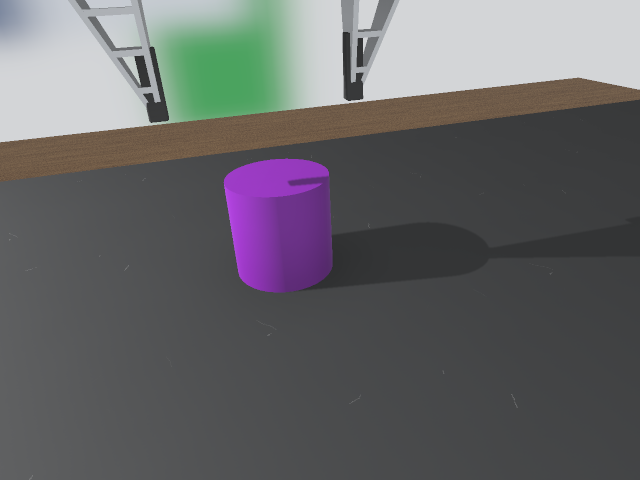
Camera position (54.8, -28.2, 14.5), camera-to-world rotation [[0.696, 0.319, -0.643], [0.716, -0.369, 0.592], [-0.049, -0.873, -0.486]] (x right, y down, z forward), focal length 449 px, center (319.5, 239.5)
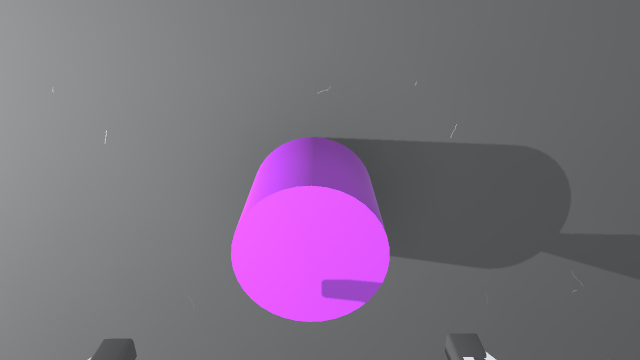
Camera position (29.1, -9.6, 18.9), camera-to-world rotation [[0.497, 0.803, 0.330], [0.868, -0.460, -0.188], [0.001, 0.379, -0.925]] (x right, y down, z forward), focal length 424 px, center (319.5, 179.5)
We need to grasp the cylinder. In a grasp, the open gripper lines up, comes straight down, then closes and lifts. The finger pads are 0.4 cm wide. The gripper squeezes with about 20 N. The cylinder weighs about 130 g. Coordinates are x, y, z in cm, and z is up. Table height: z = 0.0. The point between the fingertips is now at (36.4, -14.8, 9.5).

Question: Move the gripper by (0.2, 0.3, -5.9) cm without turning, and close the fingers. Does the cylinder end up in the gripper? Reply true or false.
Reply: true

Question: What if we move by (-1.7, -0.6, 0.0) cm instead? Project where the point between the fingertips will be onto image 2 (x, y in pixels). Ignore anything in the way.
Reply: (237, 312)

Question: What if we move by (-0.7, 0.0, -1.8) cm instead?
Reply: (282, 286)

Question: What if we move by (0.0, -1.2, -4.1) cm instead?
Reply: (270, 278)

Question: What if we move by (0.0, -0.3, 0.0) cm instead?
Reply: (280, 349)

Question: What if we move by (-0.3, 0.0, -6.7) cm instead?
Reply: (296, 224)

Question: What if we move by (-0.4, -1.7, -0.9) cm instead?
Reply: (238, 334)
